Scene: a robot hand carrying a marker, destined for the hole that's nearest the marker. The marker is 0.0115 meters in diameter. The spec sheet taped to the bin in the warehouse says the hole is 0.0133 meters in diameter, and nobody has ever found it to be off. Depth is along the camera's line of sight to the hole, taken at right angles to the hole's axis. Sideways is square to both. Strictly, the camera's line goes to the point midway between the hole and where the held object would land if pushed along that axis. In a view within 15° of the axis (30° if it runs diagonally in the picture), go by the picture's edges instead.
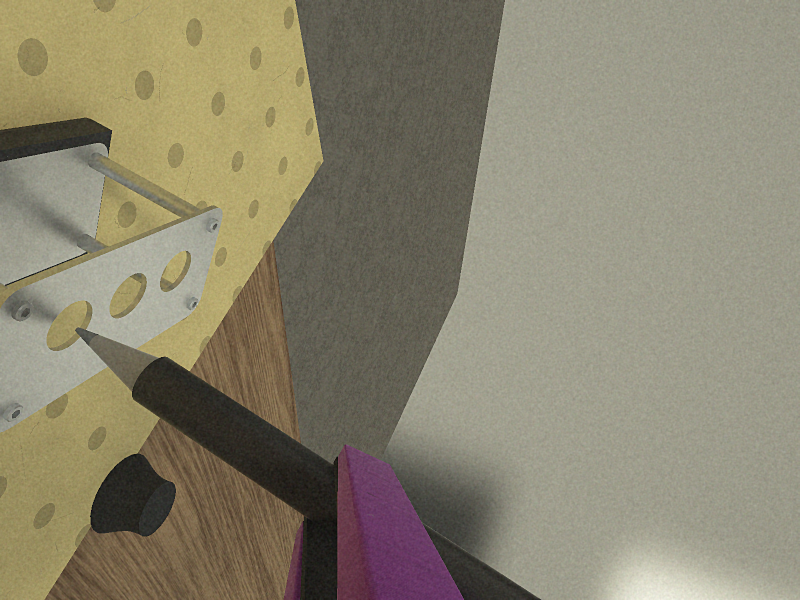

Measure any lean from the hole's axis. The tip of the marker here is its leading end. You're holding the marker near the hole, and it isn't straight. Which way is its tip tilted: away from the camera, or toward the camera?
away

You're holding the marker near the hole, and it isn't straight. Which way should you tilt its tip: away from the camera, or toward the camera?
toward

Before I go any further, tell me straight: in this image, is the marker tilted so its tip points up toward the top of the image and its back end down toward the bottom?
Yes
